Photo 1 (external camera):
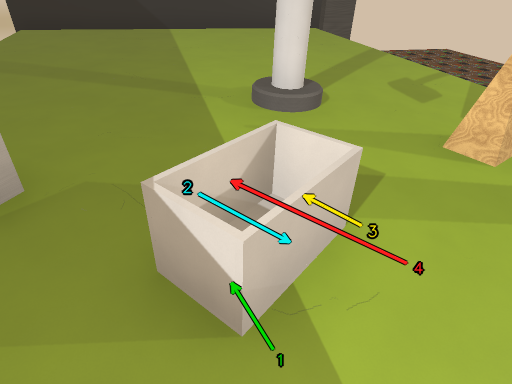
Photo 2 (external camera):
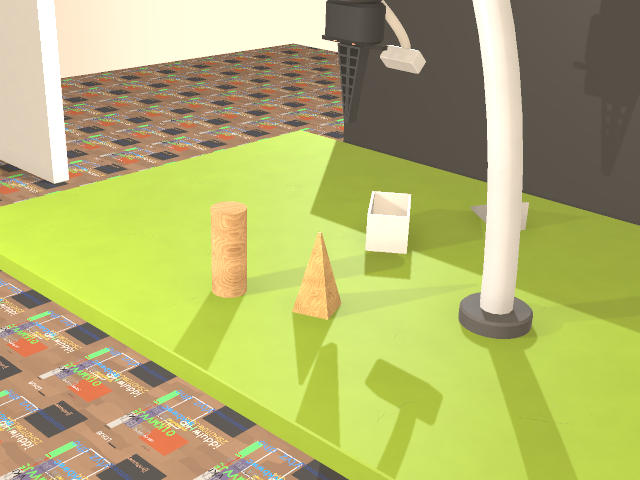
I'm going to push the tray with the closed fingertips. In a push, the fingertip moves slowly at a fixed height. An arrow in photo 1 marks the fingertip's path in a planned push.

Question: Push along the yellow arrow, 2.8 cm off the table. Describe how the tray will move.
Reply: It slides, and turns counterclockwise by about 25° (seen from above).

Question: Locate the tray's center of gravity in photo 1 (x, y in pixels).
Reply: [261, 215]
